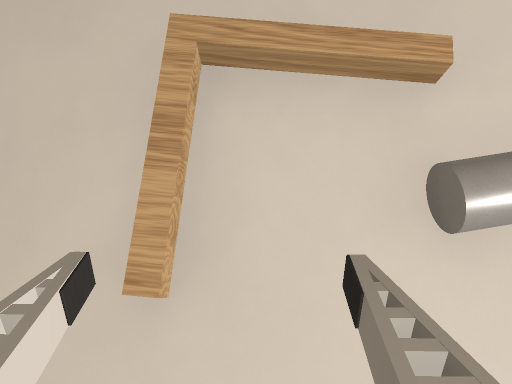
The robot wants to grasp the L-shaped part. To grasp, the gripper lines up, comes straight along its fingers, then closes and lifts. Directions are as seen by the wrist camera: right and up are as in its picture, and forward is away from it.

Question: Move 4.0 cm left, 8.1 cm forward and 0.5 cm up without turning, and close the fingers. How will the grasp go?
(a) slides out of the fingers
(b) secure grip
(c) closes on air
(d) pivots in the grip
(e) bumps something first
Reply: b

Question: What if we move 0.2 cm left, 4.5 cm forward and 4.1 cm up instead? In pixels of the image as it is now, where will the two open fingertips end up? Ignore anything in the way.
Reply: (137, 139) and (313, 141)

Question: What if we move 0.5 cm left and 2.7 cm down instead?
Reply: (75, 366) and (326, 369)
